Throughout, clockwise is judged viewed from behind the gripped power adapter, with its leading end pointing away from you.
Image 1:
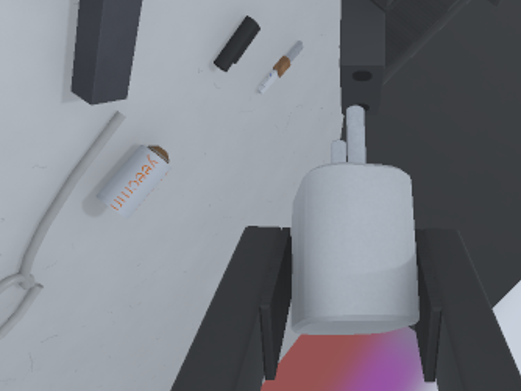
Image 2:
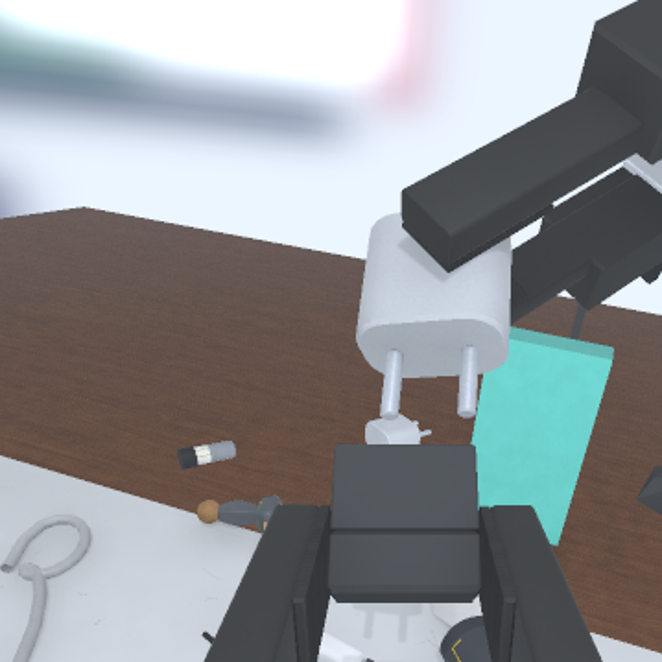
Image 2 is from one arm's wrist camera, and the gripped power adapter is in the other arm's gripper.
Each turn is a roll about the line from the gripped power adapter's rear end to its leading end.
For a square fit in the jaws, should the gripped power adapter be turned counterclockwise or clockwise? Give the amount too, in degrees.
Counterclockwise, 14°
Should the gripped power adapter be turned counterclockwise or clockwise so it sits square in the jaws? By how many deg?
Counterclockwise, 14°
